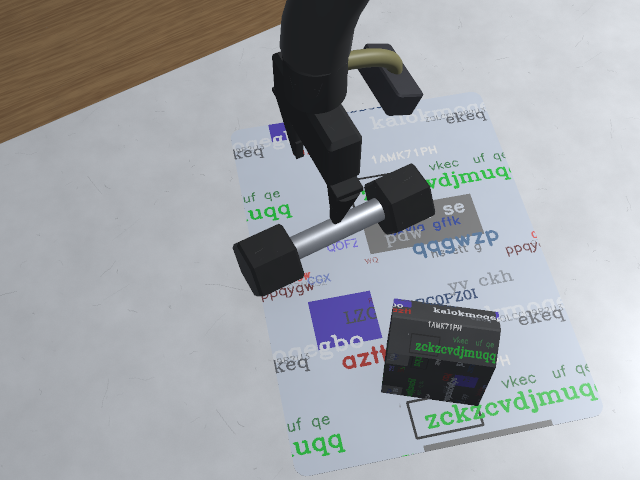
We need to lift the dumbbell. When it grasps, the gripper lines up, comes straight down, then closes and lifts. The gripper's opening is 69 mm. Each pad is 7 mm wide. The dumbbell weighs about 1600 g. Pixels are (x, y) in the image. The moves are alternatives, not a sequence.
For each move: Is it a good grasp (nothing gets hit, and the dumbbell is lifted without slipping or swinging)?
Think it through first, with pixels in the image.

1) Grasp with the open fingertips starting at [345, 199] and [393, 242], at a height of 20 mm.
Way in: clear.
The fingers overlap it by 21 mm from their tips.
Width at the pads: 26 mm
Once gripped, the pads press on it about 15° from head-on.
Weight: about 1600 g
Center of mass: [335, 229], 37 mm horizontally from the middle of where it's gripped
That's more twist than the pads can resist.
Answer: No.

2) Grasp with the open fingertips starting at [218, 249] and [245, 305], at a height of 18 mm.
Way in: clear.
Between the pads: nothing. They close 8 mm to the side of it.
Answer: No.
